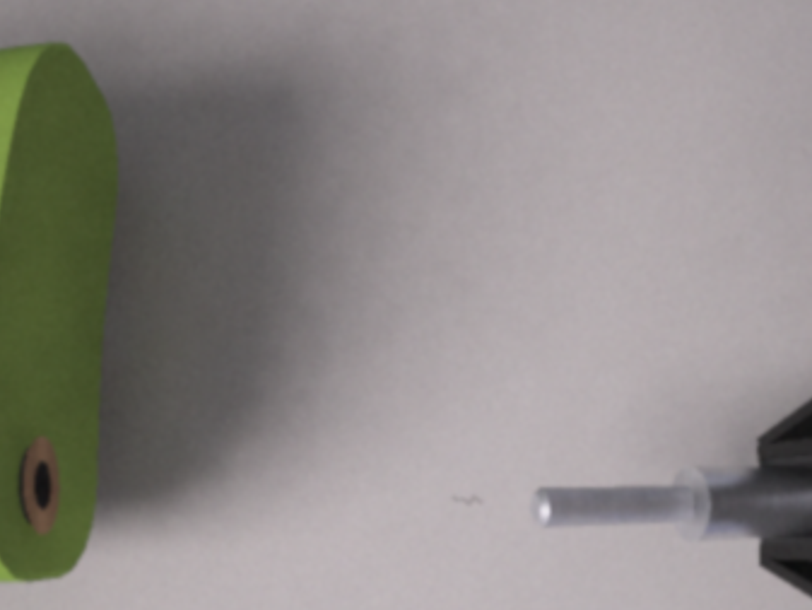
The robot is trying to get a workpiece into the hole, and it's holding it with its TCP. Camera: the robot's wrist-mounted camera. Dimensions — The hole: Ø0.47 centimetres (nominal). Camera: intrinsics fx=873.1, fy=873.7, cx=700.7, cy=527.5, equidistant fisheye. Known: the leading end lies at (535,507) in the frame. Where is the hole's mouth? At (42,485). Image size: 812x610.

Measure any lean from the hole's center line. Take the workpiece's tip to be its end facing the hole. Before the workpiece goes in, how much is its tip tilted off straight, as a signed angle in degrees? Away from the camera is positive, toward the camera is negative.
-13°
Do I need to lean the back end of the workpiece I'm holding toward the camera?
Yes.
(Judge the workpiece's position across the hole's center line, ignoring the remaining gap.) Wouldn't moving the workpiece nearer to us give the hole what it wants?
Yes
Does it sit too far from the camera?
Yes.
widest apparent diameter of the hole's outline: 50 px
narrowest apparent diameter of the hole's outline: 18 px
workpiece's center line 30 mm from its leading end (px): (776,502)
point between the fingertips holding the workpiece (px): (787,502)
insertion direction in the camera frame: [-0.94, 0.02, -0.34]
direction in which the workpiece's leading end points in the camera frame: [-0.84, 0.03, -0.55]
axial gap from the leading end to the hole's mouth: 49.4 mm
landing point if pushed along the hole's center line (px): (53,519)
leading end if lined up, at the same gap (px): (539,474)
